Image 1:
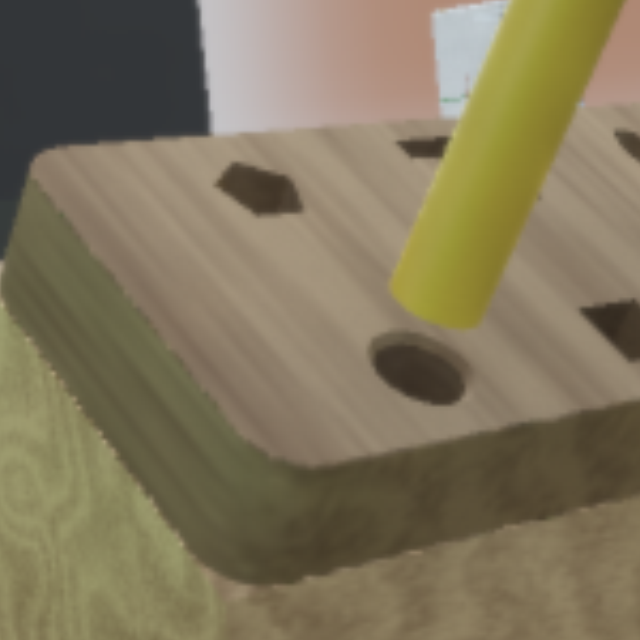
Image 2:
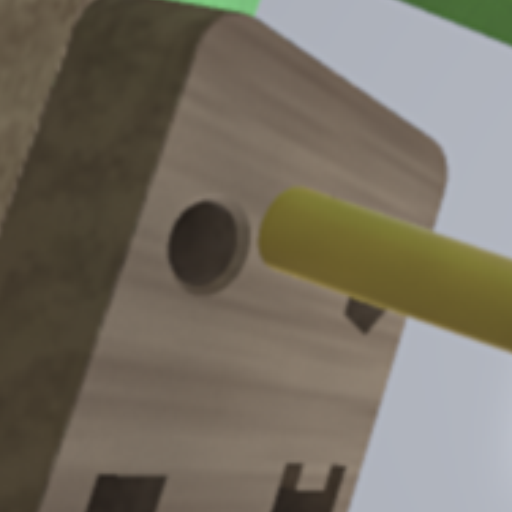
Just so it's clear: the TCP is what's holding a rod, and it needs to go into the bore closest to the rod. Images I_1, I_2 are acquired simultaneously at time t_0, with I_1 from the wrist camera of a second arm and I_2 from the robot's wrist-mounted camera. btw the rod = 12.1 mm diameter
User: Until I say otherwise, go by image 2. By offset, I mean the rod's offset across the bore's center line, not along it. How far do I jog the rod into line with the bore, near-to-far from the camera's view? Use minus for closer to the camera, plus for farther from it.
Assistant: +1 mm
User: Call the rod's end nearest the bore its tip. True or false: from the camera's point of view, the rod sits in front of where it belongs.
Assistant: True
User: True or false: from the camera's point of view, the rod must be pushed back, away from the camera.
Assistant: True
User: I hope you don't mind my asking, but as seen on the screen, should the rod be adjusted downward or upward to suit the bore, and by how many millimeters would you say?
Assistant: Downward, 5 mm
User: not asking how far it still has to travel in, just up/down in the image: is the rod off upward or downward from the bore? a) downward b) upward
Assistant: b
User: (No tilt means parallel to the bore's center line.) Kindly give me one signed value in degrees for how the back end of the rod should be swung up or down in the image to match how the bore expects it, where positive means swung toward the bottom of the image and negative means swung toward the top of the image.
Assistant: -6°
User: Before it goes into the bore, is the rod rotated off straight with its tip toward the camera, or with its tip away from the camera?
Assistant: It's rotated with its tip toward the camera.
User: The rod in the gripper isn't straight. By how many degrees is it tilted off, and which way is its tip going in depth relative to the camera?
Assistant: 4°, tip toward the camera
